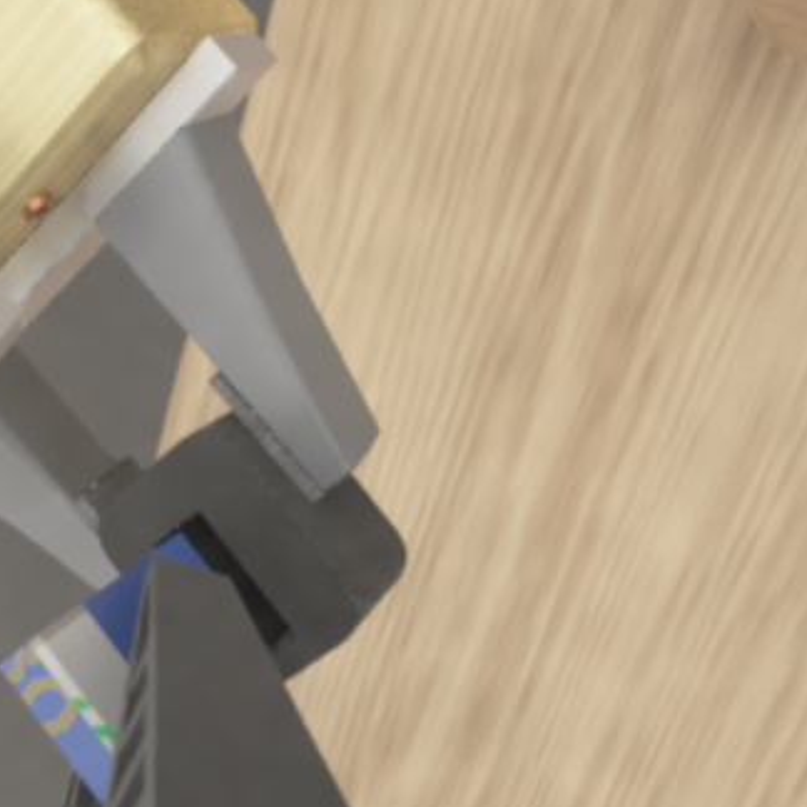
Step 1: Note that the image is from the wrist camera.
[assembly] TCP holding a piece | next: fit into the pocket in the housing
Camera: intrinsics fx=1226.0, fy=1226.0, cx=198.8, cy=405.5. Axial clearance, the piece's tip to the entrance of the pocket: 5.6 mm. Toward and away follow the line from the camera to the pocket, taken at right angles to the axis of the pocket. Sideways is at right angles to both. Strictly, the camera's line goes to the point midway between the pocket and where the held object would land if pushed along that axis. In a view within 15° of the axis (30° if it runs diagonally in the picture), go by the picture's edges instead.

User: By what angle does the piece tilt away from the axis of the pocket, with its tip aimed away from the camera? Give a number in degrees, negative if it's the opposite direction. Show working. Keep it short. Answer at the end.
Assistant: If it were straight, the piece would be seen about 36° from end-on
It's seen about 36° from end-on
Its tail end leans 36 - 36 = 0°
=> 0

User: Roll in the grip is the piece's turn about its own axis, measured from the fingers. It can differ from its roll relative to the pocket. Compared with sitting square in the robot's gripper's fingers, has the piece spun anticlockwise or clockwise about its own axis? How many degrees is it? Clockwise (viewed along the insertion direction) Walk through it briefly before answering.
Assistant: Across its tip, its midline runs from (170, 549) to (252, 656)
Square in the fingers, that would run from (157, 565) to (266, 640)
So it's rolled about 22° clockwise
=> clockwise, 22°

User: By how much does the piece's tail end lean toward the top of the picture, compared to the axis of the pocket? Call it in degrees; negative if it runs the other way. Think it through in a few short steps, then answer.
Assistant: Tip at (211, 602)
30 mm back along its center line: (93, 704)
If it were straight, that would be at (92, 705)
The difference has a component of 0.3 px toward the top of the picture
At about 8.93 px/mm, that's 0.3 / 8.93 = 0.0 mm
Its tail end leans asin(0.0 / 30) = 0° that way
=> 0
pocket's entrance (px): (224, 590)
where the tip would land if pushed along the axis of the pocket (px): (229, 587)
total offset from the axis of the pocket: 1.0 mm
